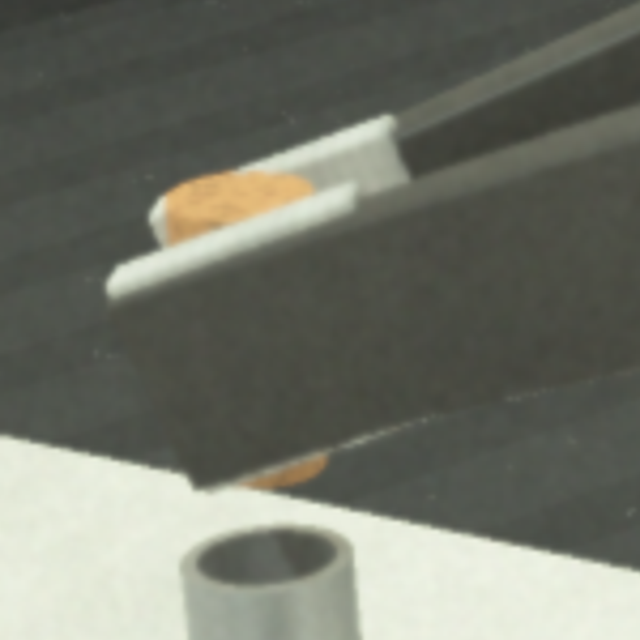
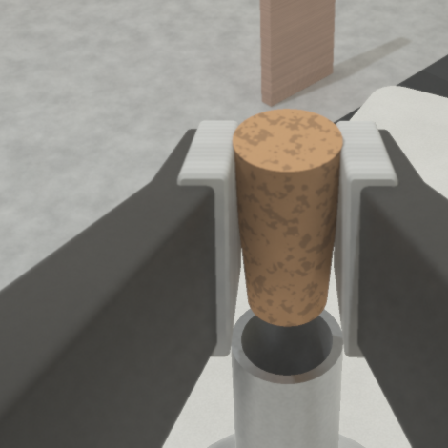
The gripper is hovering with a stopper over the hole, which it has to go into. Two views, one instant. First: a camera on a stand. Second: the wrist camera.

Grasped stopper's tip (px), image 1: x=266, y=465
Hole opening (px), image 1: x=266, y=557
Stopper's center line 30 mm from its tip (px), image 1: x=239, y=210
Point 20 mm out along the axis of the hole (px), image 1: x=249, y=390
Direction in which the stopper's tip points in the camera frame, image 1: [0.05, 0.92, 0.39]
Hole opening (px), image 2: x=286, y=338
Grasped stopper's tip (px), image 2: x=287, y=296
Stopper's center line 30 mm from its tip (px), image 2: x=287, y=147
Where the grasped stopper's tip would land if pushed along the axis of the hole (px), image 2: x=287, y=343
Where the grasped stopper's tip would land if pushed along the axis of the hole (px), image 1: x=275, y=557
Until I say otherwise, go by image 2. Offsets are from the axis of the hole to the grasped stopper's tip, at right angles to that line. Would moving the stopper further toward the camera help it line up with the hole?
No
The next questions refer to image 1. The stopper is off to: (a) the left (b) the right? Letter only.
b
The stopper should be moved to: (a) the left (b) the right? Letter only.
a
